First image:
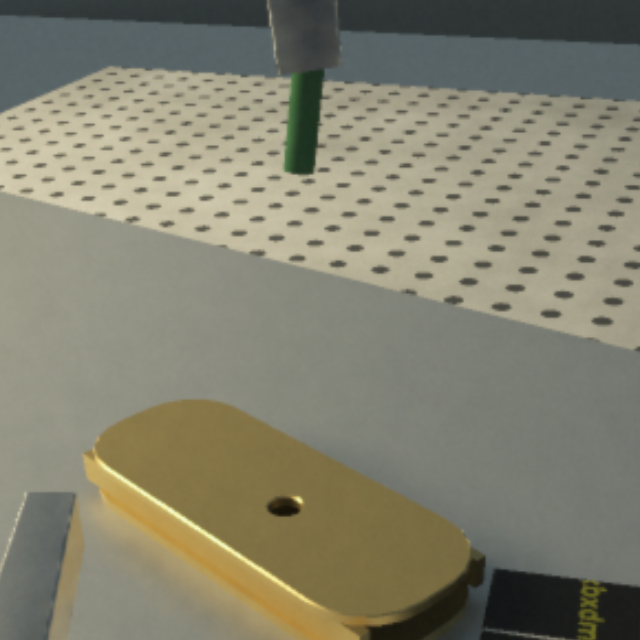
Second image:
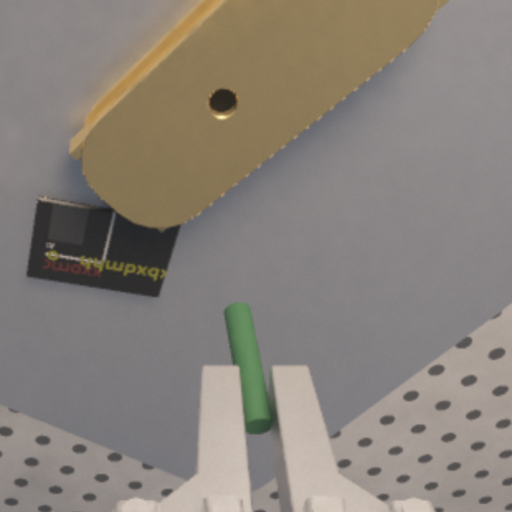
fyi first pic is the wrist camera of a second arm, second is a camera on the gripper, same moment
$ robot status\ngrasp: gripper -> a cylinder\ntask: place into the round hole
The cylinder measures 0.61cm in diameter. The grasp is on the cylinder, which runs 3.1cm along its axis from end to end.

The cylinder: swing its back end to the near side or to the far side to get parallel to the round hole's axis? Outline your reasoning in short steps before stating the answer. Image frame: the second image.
If it were straight, the cylinder would be seen about 43° from end-on
It's seen about 50° from end-on
Its back end leans 50 - 43 = 7° to the far side, so its tip points to the near side
Answer: Near side
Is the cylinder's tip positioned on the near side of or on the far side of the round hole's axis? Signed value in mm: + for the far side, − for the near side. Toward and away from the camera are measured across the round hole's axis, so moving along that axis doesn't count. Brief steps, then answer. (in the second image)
The second image: tip at (237, 311), round hole at (223, 103)
The first image: tip at (299, 170), round hole at (285, 505)
Let g be the gap along the axis, d the offset away from the second image's camera, and s the offset to the right in the second image
s ≈ -4.6 mm
In the second image it looks 43.5 mm out along the axis: 0.48 g + 0.88 d + 0.02 s = 43.5
In the first image it looks 65.1 mm out along the axis: 0.83 g + 0.08 d + 0.55 s = 65.1
Solving: g = 81.0 mm, d = 5.4 mm
Answer: 5.4
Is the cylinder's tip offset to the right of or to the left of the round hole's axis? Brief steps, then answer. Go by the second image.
Tip at (237, 311), round hole at (223, 103)
Gap along the axis ≈ 81.1 mm
Pushed straight in, it lands at (209, 123)
Its miss has a component of 16.1 px left
Scale that way ≈ 3.49 px/mm
Offset = 16.1 / 3.49 = 4.6 mm
Answer: Left
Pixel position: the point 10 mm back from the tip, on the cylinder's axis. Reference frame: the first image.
(303, 117)
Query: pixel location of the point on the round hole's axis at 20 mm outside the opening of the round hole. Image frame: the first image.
(281, 434)
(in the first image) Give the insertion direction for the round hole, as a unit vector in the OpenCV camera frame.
[0.05, 0.80, 0.59]
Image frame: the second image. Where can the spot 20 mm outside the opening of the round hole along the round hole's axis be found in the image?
(229, 140)
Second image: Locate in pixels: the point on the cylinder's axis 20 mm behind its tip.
(250, 383)
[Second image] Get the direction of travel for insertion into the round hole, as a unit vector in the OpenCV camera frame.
[-0.04, -0.75, 0.66]
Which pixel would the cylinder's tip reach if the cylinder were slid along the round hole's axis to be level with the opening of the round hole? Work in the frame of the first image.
(309, 513)
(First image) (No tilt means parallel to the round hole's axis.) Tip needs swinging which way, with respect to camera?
Away from the camera.
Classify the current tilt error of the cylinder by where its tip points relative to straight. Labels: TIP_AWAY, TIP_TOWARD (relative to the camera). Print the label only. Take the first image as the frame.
TIP_TOWARD
